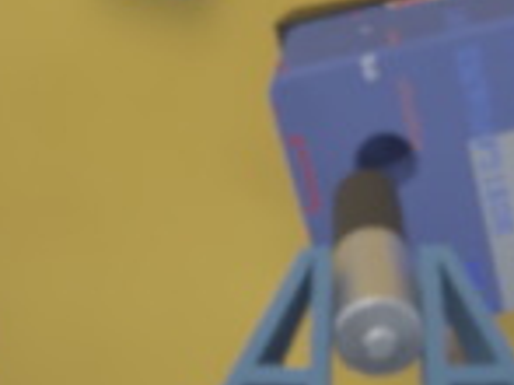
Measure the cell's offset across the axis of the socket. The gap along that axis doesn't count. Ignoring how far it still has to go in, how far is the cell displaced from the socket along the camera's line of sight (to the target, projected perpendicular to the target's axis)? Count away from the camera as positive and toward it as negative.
-6.4 mm
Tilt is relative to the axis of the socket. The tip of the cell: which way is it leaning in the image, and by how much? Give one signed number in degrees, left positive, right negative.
1.8°
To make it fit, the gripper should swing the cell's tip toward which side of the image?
Right
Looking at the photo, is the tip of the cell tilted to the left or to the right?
To the left.
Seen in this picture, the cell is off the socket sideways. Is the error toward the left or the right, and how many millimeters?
Toward the left, 3.7 mm
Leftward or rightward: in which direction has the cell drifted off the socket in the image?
Leftward
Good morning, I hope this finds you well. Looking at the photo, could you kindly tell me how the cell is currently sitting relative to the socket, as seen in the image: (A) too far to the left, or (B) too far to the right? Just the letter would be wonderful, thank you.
A
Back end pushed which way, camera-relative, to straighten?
Away from the camera.
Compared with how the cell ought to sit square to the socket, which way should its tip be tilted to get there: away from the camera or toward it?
Toward it
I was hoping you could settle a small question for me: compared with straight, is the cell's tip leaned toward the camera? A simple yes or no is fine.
No
